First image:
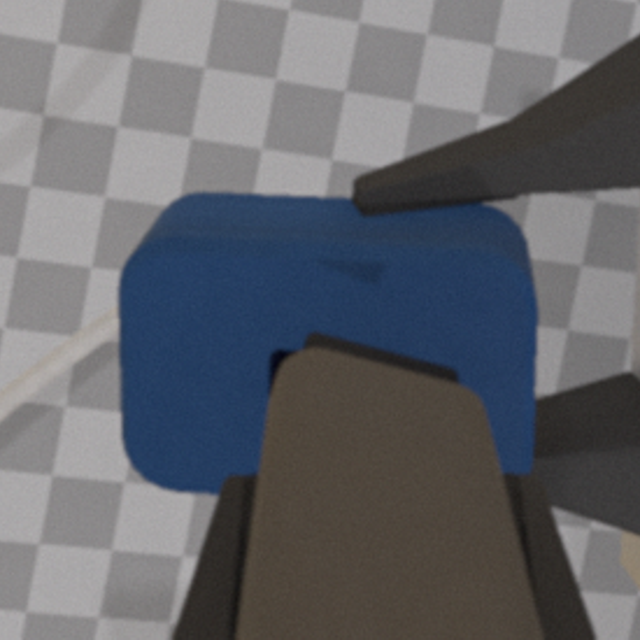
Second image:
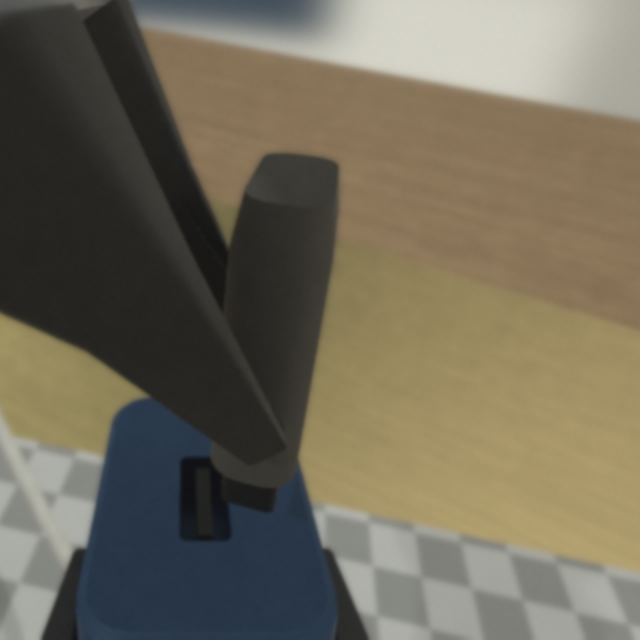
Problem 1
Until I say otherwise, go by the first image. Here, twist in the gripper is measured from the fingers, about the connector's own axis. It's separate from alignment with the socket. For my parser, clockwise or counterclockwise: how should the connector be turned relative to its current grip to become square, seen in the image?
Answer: counterclockwise

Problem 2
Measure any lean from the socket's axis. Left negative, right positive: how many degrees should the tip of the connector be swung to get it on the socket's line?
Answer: 6°

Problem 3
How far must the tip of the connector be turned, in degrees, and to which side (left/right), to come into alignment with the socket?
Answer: 6 degrees, right

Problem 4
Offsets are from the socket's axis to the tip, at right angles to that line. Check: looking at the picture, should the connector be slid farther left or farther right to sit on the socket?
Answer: Farther left

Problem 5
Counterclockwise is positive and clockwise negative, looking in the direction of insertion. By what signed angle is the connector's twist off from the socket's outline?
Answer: -16°

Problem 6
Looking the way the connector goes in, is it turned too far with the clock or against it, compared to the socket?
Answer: With it

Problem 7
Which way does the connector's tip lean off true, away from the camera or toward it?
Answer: Away

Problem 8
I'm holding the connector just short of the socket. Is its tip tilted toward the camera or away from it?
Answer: Away from the camera.

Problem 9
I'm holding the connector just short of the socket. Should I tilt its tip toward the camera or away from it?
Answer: Toward the camera.

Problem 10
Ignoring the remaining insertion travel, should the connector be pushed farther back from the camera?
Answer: Yes.

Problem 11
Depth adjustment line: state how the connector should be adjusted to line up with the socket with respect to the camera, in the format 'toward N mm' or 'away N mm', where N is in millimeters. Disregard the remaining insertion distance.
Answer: away 8.2 mm

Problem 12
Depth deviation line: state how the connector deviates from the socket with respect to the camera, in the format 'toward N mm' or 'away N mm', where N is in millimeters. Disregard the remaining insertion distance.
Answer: toward 8.2 mm
